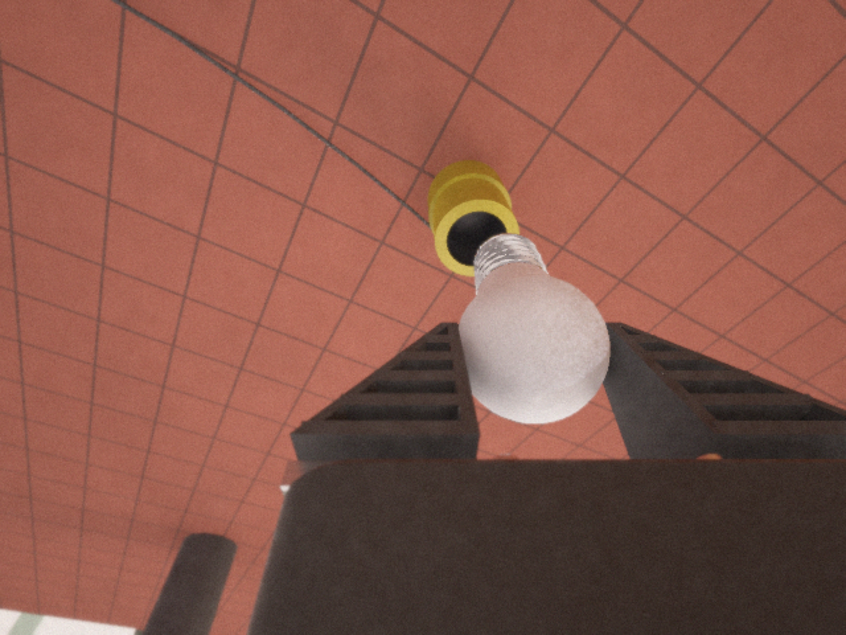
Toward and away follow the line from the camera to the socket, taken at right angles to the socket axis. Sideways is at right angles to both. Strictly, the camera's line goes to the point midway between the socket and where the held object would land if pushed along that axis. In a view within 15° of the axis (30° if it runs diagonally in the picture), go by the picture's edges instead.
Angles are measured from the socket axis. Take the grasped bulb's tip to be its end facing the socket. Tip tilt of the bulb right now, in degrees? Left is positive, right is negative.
-2°
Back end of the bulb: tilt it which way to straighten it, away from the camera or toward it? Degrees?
Away from the camera, 3°
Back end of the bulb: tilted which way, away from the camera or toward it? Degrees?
Toward the camera, 3°
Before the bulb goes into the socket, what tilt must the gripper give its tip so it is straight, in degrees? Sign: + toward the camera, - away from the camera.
+3°
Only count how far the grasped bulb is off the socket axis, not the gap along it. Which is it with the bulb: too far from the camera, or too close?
Too far from the camera, 3.6 mm.
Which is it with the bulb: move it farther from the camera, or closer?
Move it closer to the camera, 3.6 mm.
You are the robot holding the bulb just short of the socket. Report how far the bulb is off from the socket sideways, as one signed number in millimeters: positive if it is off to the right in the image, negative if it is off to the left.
+8.4 mm
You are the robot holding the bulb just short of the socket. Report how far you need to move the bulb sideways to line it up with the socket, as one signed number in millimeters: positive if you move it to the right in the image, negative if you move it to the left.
-8.4 mm
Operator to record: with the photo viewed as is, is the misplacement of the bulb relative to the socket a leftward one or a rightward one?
Rightward
